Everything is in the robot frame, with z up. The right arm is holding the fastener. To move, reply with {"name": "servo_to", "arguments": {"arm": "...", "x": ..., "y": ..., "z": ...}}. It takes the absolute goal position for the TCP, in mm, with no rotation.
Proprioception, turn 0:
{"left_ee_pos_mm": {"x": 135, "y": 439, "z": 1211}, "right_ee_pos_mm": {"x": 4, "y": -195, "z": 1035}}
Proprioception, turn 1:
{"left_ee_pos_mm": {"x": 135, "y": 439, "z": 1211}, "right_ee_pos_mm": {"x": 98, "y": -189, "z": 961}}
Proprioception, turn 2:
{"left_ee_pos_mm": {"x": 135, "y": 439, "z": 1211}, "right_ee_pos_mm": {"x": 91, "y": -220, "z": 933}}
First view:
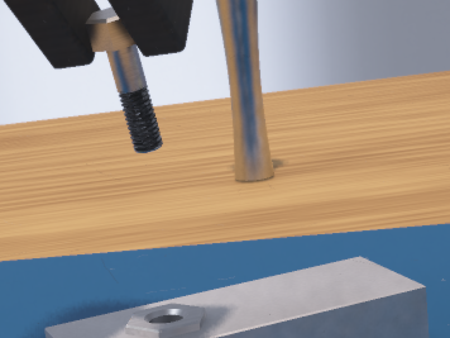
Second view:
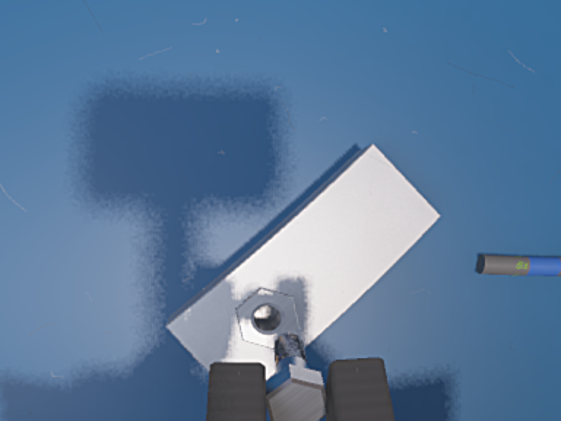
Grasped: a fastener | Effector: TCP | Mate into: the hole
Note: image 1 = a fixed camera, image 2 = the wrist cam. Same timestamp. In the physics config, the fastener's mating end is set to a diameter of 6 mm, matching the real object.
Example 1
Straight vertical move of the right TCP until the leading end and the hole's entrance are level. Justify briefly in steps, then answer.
Now at {"x": 91, "y": -220, "z": 933}
Move by {"x": 0, "y": 0, "z": -35}
x: 91 + 0 = 91
y: -220 + 0 = -220
z: 933 - 35 = 898
Final answer: {"name": "servo_to", "arguments": {"arm": "right", "x": 91, "y": -220, "z": 898}}
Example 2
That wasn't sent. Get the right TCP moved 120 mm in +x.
{"name": "servo_to", "arguments": {"arm": "right", "x": 211, "y": -220, "z": 933}}
